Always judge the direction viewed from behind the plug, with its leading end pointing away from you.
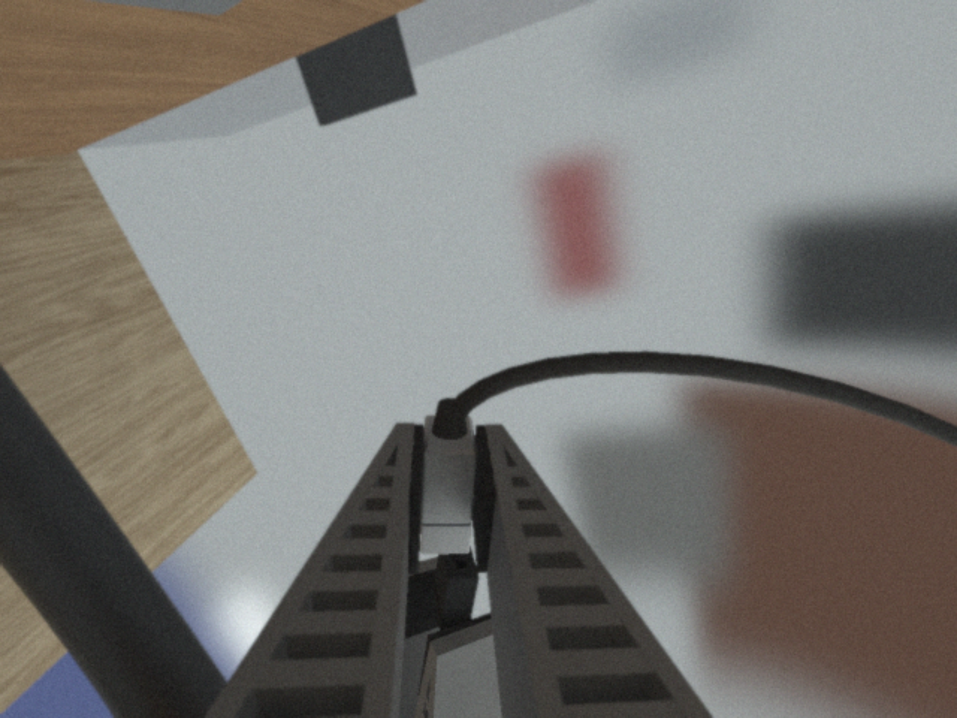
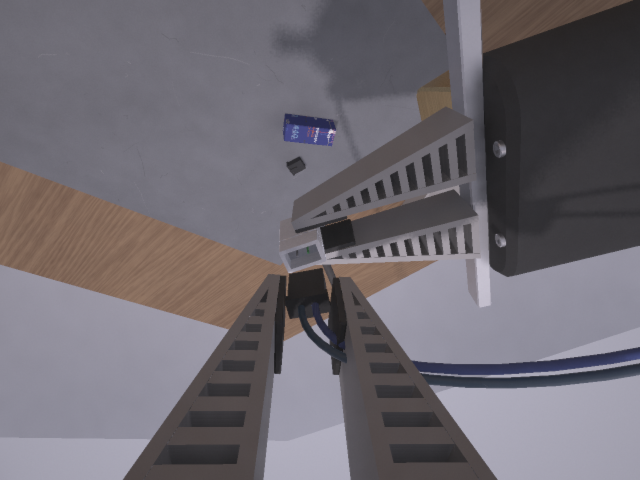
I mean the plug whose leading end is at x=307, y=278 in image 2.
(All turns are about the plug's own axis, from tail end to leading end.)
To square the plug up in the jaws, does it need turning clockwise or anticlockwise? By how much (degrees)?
clockwise, 15°
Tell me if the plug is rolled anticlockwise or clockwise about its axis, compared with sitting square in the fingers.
anticlockwise
